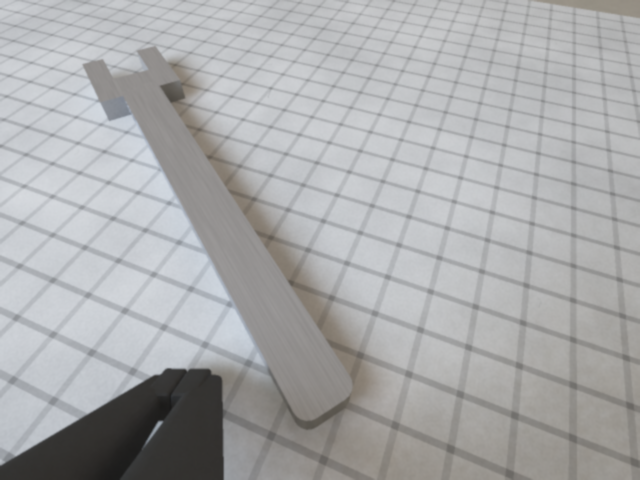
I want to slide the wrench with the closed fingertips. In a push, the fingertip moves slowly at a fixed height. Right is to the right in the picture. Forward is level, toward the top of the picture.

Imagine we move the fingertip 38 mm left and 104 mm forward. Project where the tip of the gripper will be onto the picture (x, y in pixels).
(152, 147)

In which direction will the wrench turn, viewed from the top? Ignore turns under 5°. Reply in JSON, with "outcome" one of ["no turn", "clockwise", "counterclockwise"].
{"outcome": "no turn"}
